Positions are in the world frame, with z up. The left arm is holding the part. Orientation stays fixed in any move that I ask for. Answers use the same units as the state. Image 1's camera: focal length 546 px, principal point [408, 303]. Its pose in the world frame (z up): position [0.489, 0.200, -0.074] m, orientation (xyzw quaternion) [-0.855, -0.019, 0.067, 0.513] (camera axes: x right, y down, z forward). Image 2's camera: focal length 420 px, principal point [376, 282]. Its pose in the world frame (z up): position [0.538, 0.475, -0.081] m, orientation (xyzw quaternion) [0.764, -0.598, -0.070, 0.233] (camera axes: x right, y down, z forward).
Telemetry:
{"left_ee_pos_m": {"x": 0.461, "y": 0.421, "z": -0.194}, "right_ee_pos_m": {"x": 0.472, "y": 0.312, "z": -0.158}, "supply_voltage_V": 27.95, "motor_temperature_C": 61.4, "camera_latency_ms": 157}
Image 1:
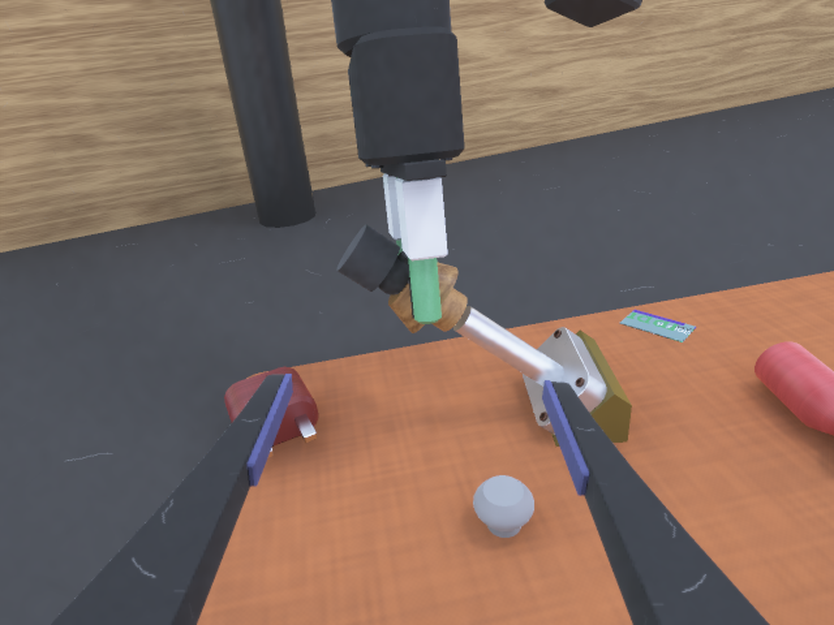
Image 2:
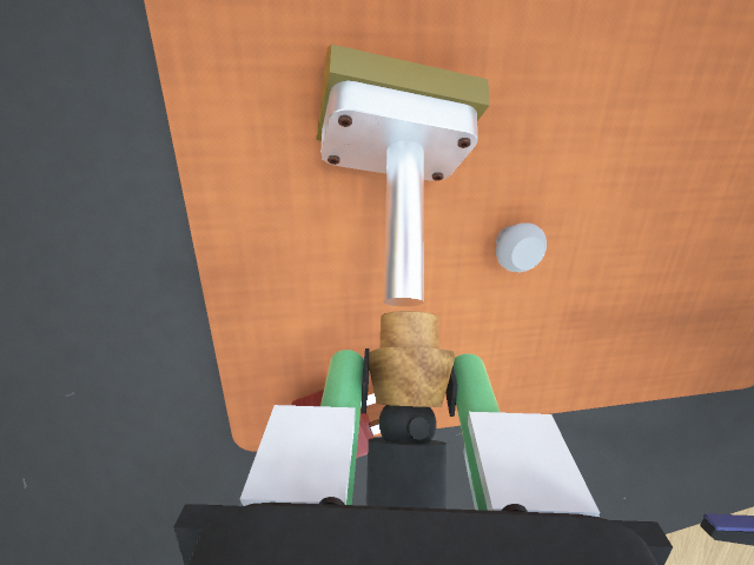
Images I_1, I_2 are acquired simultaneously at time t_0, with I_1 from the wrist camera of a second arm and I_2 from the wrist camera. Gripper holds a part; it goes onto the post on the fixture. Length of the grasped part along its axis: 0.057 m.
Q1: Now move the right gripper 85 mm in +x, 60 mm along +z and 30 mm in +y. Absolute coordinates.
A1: {"x": 0.557, "y": 0.342, "z": -0.098}
